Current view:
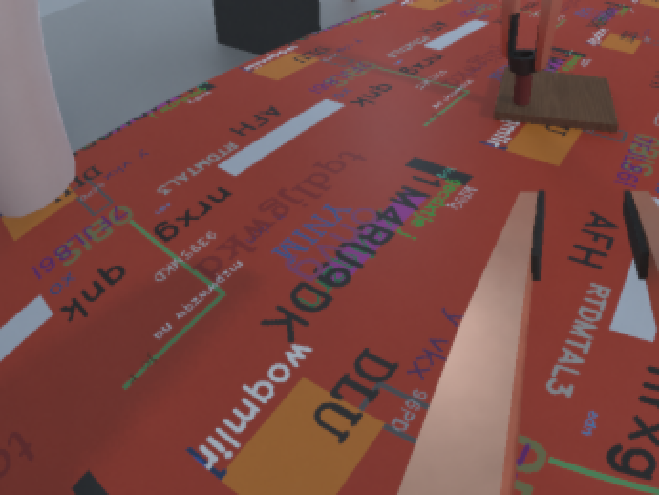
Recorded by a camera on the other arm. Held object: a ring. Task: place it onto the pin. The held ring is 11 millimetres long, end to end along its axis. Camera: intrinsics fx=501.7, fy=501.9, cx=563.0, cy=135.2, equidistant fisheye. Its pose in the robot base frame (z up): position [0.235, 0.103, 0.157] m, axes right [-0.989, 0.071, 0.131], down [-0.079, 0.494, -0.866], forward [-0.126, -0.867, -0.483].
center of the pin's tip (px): (524, 73)
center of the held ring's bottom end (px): (524, 68)
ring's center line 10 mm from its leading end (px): (523, 54)
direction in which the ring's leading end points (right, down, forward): [-0.01, 0.86, 0.51]
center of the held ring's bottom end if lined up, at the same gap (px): (524, 69)
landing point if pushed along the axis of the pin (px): (523, 73)
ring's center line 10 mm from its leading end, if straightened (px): (525, 54)
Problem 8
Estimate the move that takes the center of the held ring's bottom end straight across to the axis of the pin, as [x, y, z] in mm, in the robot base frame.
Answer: [-0.3, 1.3, 0.0]
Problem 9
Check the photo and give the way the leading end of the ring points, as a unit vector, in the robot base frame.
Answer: [-0.12, -0.02, -0.99]
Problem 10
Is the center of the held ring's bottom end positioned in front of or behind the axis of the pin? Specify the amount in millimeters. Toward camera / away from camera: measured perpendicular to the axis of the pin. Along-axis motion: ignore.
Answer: Unclear from this view: probably between 4.0 mm in front and 10.0 mm behind. I'd look again from closer, or from another side.
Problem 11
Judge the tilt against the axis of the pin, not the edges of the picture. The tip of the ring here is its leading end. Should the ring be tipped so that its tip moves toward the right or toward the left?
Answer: Its tip should move toward the left.
